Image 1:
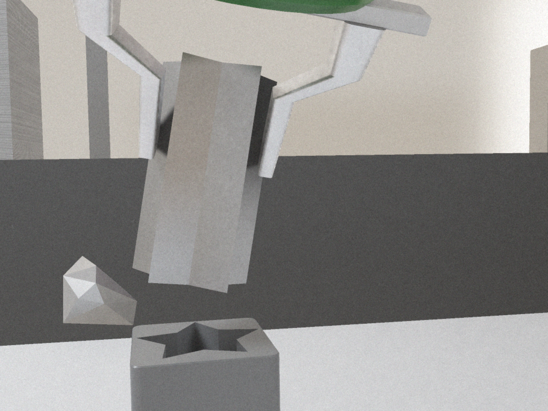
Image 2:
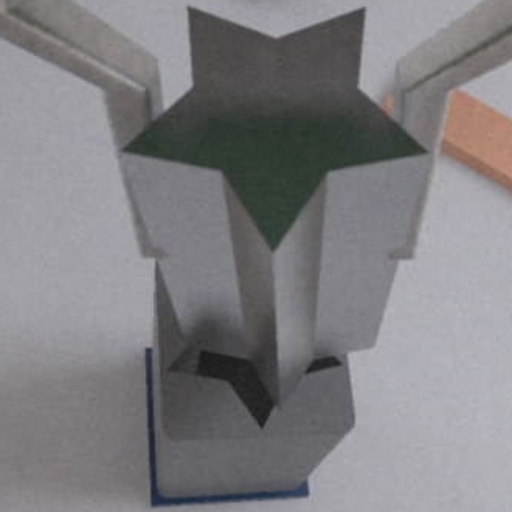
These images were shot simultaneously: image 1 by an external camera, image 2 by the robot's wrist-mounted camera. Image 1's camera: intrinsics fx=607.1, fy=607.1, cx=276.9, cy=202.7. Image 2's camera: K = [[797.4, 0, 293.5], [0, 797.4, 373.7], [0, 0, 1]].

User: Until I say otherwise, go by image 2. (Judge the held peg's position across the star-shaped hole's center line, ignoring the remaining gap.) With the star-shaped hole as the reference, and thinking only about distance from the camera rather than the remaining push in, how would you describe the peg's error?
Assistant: Closer to the camera than the target

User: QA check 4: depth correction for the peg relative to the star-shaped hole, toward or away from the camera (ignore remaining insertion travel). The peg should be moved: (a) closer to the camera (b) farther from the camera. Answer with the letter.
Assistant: b

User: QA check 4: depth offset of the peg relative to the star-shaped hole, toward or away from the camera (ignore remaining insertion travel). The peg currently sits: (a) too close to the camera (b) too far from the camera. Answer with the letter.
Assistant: a

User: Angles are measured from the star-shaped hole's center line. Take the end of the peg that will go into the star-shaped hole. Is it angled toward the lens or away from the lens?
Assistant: Away from the lens

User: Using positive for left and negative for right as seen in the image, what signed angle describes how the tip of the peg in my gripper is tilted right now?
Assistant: -9°

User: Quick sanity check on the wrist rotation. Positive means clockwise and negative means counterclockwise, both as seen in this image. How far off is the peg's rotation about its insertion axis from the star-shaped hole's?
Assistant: 6°

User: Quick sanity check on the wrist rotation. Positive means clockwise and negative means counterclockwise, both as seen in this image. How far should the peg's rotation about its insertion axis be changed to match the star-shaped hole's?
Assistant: -6°

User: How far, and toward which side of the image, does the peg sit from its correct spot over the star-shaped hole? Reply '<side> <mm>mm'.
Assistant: right 3.9mm
